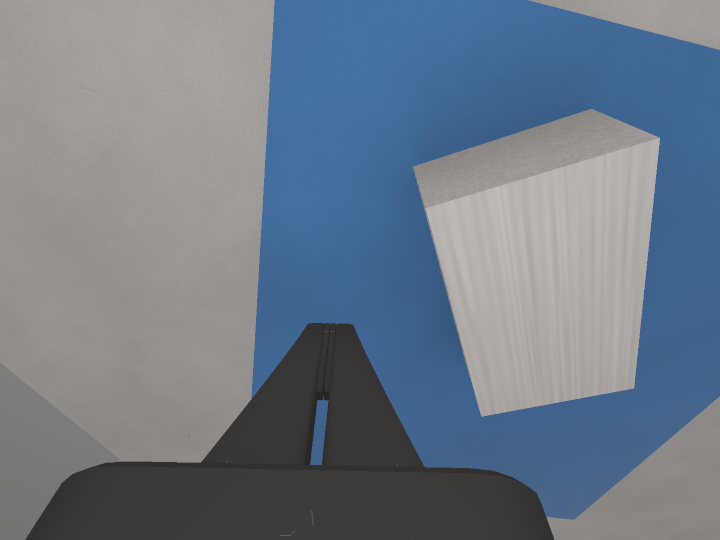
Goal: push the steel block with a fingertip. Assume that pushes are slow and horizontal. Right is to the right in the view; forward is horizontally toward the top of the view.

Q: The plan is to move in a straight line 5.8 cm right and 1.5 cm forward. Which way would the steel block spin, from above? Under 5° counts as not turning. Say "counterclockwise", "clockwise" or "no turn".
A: no turn
